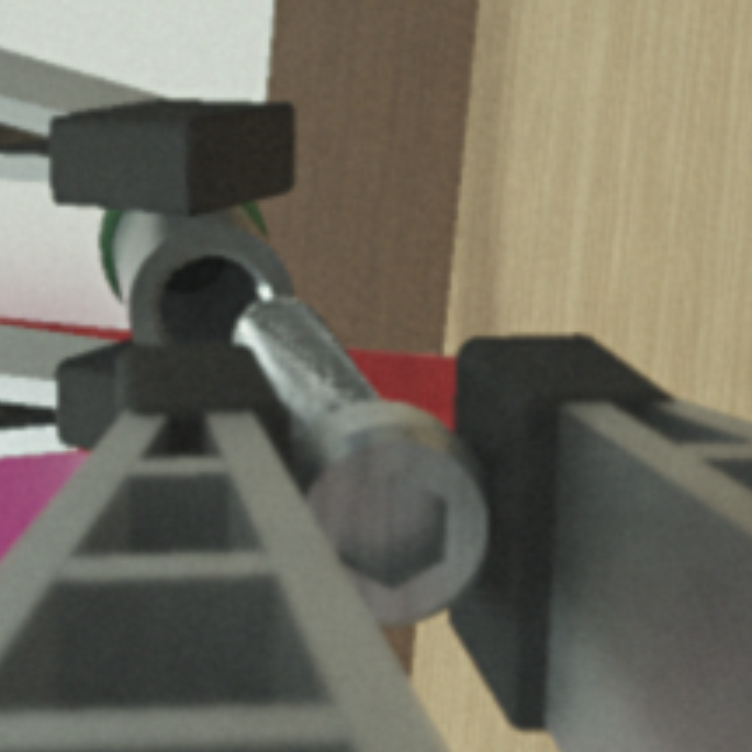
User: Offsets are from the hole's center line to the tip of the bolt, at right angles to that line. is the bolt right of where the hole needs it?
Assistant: yes
